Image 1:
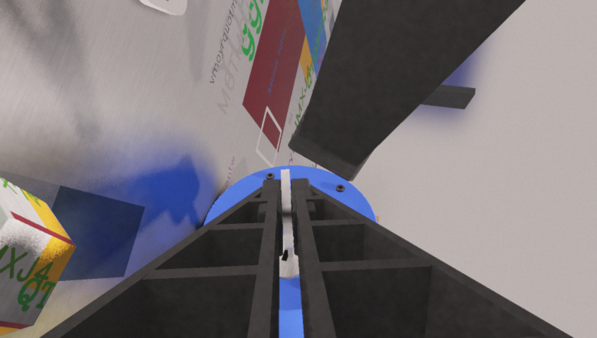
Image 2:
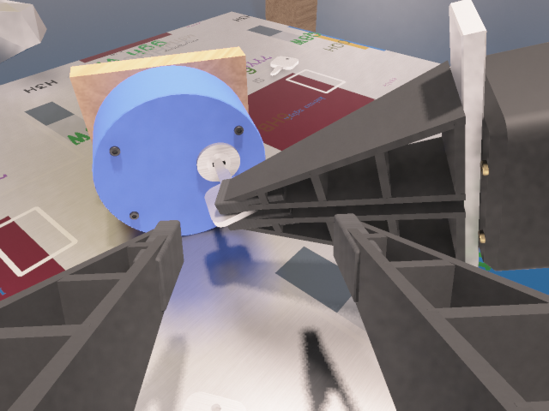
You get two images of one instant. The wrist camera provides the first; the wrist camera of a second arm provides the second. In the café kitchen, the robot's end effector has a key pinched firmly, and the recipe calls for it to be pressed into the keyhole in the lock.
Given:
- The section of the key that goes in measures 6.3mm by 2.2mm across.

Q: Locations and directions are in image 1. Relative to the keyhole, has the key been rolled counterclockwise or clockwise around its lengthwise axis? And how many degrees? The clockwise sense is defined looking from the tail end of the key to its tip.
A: Counterclockwise, 18°

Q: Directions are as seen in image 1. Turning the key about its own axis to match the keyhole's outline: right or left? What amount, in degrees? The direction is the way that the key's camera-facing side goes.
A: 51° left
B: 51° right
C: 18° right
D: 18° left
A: D

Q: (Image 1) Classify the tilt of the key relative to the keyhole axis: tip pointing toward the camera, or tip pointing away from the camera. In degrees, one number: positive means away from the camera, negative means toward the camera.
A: 0
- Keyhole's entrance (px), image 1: [285, 254]
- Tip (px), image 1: [290, 255]
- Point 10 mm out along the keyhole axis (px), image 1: [284, 241]
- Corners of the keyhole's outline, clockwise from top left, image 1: [285, 247], [290, 248], [286, 261], [281, 260]
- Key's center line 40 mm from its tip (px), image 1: [286, 196]
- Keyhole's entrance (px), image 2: [218, 163]
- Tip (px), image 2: [218, 160]
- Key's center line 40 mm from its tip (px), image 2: [238, 208]
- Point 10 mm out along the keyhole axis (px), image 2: [223, 174]
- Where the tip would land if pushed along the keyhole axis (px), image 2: [218, 159]
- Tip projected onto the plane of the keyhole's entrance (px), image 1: [290, 255]

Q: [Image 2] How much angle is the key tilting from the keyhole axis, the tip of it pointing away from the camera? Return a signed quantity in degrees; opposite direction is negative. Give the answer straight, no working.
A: 0
